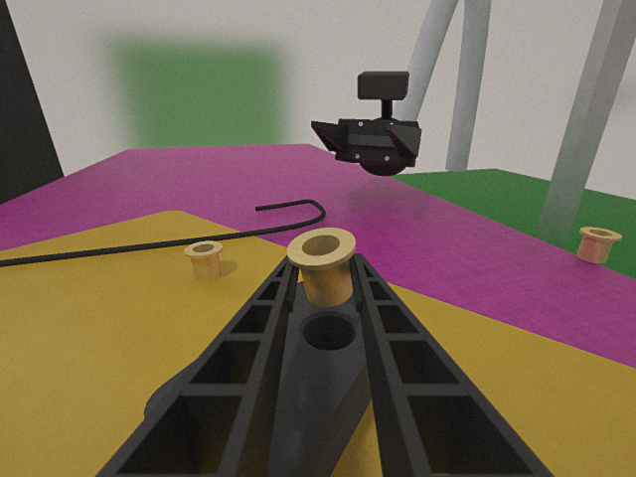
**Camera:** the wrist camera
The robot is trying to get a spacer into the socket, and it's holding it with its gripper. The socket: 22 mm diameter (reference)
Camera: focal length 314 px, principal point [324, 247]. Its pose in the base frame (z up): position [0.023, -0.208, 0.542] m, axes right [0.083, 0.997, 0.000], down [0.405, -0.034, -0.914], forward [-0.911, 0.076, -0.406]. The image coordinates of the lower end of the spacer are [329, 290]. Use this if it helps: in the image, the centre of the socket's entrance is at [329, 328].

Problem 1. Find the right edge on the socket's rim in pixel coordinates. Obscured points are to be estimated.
[355, 329]

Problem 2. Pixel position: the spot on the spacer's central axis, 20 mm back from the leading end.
[321, 249]

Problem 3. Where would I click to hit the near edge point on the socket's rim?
[329, 347]

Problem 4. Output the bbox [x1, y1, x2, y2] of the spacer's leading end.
[307, 276, 352, 307]

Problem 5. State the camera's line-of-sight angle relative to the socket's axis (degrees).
51°

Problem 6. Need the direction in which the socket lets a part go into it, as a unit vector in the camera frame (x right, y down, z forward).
[0.00, 0.91, 0.41]

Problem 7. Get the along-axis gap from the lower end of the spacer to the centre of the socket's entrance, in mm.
15.5 mm

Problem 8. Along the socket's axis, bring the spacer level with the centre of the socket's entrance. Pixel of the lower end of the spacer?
[329, 321]

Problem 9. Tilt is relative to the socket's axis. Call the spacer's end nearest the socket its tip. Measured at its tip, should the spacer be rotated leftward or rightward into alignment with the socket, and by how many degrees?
Leftward, 9°

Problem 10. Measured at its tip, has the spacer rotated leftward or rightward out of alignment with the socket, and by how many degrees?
Rightward, 9°

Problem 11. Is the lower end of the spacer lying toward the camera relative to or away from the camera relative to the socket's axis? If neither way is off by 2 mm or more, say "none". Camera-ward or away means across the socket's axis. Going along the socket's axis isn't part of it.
away

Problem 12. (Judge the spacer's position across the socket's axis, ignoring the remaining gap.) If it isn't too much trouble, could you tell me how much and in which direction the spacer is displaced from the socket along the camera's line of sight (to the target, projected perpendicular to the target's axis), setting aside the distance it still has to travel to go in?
4.7 mm away from the camera

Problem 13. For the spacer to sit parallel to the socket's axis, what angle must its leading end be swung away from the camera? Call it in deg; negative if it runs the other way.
-8

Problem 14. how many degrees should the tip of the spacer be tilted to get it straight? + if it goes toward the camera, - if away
+8°

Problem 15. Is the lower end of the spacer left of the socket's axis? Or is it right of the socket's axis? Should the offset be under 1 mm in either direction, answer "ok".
ok

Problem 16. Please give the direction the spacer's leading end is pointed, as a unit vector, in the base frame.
[-0.13, 0.17, -0.98]

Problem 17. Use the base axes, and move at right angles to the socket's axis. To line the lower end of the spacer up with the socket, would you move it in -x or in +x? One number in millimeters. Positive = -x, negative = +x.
-4.6

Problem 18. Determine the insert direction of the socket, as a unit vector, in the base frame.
[0.00, 0.00, -1.00]

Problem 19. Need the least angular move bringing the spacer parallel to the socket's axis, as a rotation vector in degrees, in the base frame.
[-10, -7, 0]
